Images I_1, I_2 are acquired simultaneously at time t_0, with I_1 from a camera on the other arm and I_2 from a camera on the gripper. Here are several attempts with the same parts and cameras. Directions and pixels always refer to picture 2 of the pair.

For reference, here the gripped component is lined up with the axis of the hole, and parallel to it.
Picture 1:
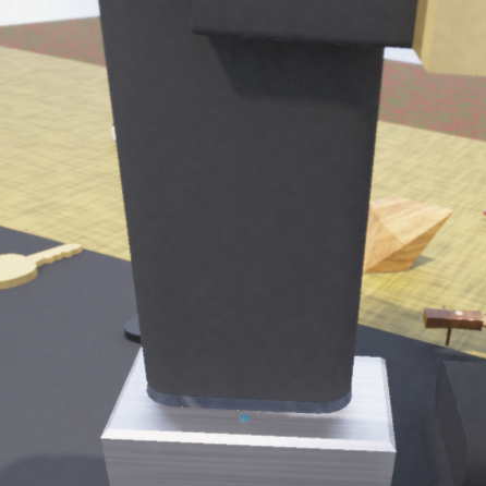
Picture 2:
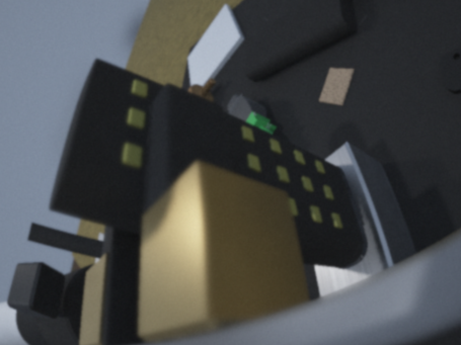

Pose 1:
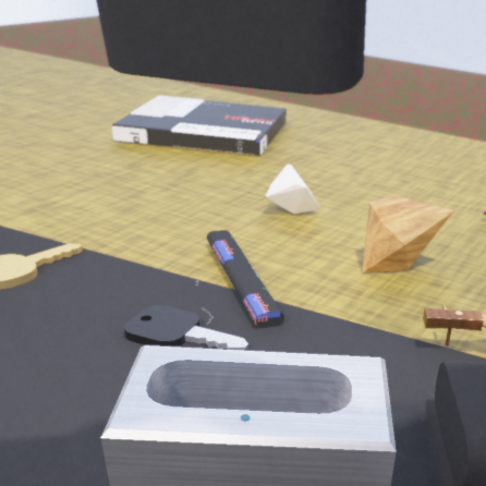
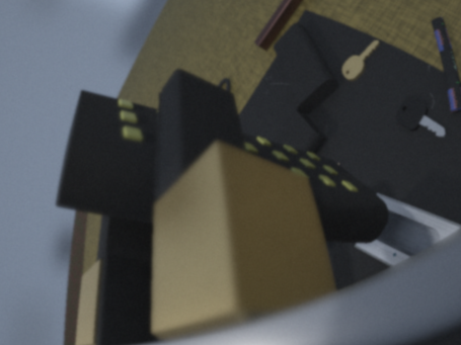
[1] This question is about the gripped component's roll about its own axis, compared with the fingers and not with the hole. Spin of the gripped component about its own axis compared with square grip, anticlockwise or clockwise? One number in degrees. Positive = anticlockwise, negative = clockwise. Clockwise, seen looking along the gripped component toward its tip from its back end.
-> 27
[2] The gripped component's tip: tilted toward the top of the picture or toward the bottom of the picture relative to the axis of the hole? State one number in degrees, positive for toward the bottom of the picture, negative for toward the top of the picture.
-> -6

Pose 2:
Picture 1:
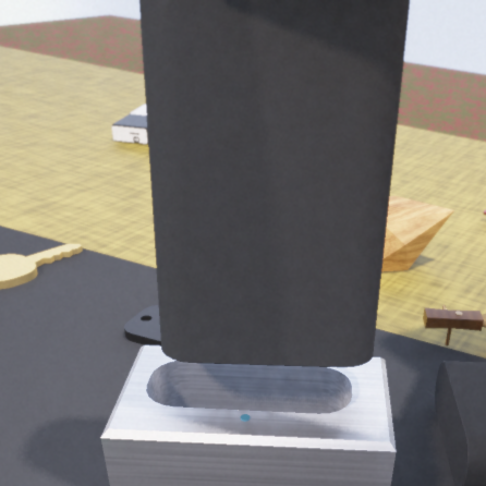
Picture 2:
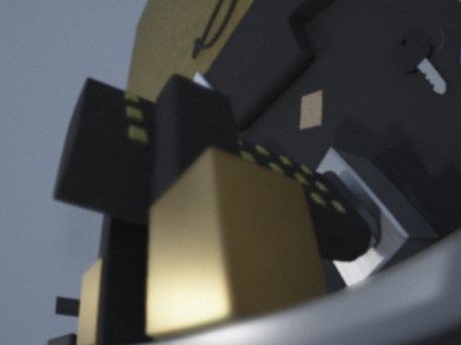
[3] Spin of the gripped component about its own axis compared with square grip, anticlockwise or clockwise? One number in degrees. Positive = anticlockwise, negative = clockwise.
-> 21
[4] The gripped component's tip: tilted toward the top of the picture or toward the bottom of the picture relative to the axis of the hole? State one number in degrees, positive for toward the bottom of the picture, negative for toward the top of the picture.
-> 6

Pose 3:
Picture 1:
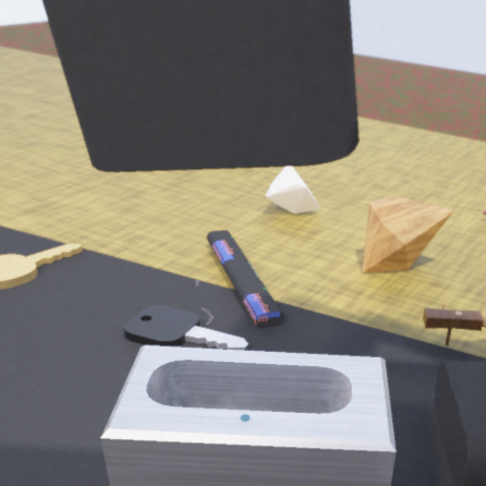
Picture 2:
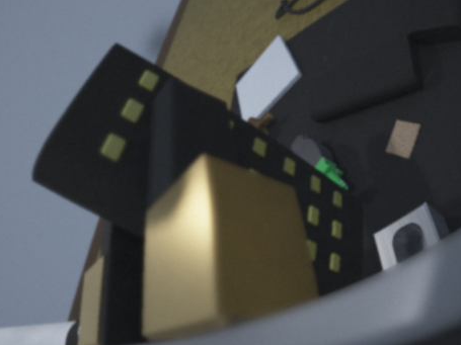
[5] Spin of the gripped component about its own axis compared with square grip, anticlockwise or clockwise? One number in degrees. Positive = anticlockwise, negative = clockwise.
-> -11
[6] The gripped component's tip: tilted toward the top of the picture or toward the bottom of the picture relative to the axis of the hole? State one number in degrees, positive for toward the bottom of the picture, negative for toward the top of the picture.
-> 7

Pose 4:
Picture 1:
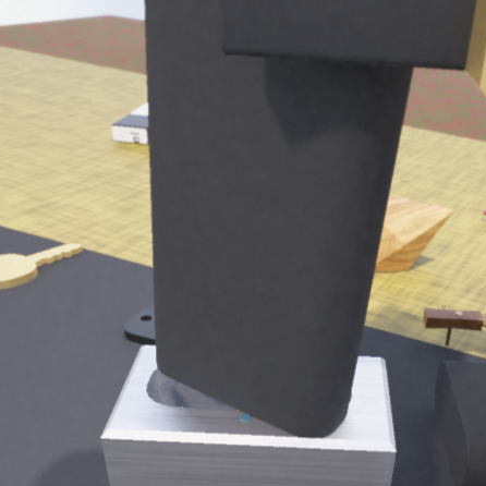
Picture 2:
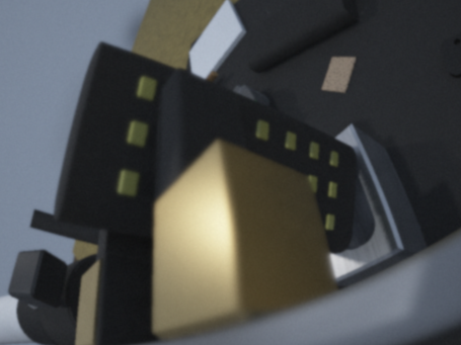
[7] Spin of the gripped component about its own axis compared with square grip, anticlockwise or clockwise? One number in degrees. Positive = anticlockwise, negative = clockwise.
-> -28
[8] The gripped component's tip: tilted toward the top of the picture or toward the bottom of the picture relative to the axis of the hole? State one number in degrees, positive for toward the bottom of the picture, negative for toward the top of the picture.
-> -4

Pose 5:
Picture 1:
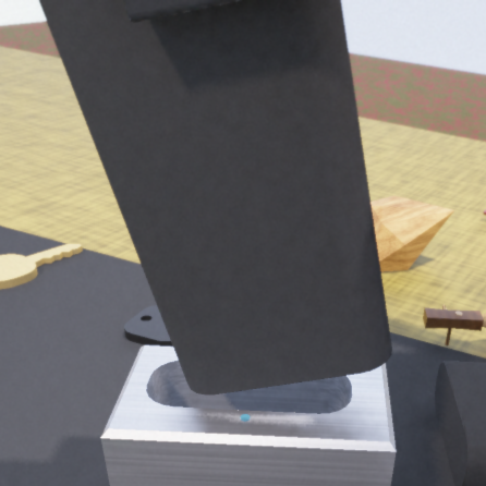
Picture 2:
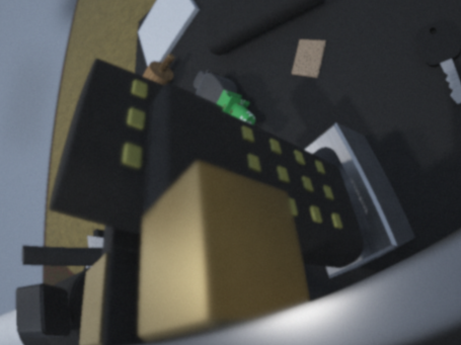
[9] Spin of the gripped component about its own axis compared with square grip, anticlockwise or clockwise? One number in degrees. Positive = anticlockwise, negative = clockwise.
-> 0
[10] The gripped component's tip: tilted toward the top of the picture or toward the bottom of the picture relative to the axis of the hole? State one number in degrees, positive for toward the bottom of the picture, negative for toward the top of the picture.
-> 11
